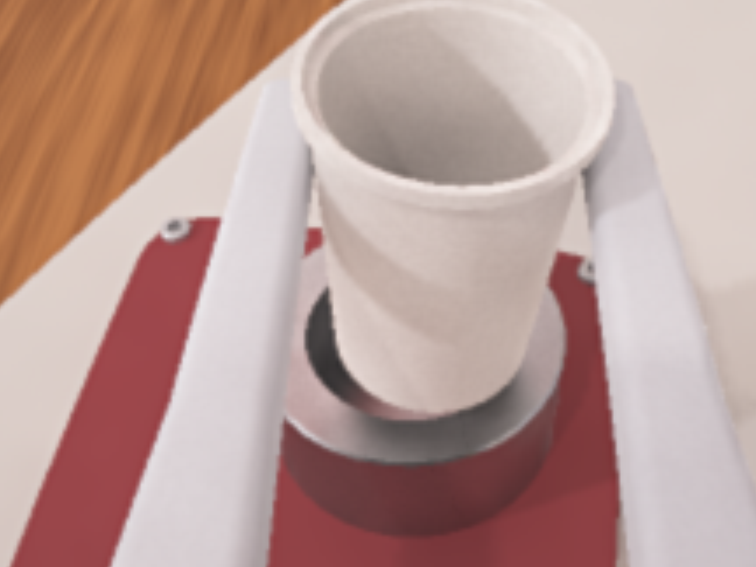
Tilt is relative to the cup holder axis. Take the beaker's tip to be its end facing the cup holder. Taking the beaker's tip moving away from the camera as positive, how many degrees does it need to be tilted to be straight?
-3°
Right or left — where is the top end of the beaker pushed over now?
It is pushed over to the right.
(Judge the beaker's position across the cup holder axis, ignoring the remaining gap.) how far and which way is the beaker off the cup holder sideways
2.9 mm right
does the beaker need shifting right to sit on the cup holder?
no
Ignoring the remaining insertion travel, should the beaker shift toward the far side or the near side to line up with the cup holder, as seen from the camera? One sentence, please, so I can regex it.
It should shift toward the far side.
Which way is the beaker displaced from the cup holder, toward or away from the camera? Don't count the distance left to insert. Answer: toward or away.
toward
